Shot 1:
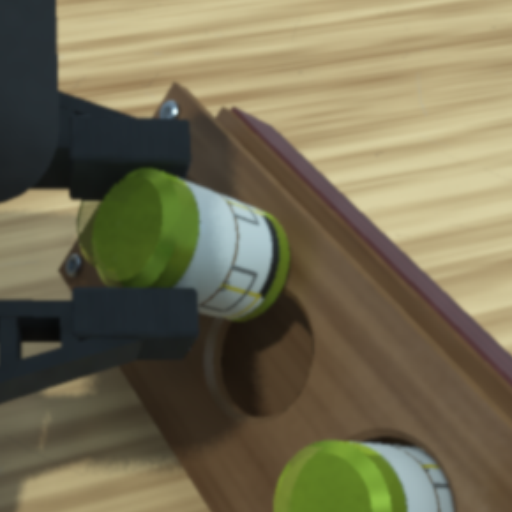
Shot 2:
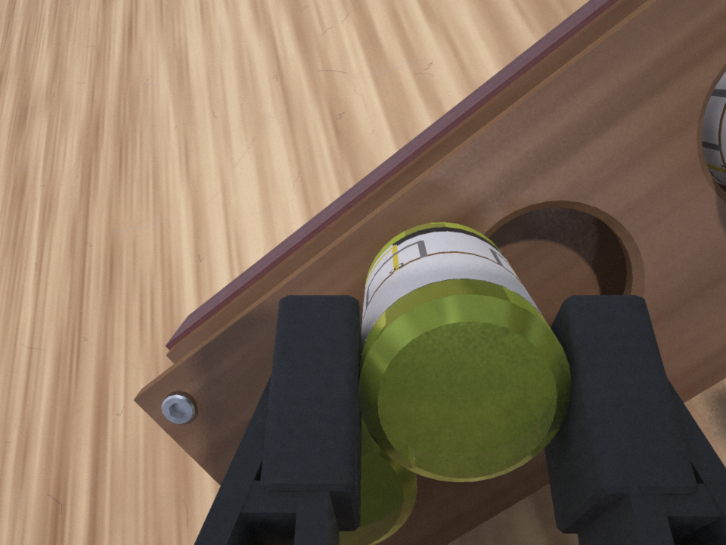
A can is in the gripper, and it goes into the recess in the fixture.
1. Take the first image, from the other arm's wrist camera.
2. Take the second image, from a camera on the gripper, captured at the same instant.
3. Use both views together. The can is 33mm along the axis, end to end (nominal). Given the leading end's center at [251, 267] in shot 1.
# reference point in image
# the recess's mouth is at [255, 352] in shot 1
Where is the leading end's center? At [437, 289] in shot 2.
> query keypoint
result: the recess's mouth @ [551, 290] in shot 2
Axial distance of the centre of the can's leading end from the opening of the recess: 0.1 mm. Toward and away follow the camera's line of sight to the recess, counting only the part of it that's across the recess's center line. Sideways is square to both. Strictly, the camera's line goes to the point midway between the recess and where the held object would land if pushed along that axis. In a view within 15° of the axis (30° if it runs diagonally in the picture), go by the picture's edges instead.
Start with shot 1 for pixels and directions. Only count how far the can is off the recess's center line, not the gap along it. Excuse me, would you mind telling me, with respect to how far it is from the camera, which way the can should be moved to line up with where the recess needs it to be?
Nearer the camera

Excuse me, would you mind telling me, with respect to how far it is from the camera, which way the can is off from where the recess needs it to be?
Too far from the camera
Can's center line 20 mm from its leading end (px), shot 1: [179, 245]
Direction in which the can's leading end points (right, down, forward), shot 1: [0.68, 0.13, 0.72]
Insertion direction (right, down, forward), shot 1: [0.68, 0.13, 0.72]
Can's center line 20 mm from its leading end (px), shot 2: [452, 347]
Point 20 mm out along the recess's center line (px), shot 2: [595, 349]
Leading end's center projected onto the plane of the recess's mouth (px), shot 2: [437, 289]
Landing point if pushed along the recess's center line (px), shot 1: [251, 267]

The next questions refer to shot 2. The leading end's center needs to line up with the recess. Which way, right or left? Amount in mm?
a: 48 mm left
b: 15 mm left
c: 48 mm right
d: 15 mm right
d

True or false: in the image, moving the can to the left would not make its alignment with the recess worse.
False

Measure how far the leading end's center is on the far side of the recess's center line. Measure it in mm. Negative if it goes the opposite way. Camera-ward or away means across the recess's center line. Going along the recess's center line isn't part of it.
-8
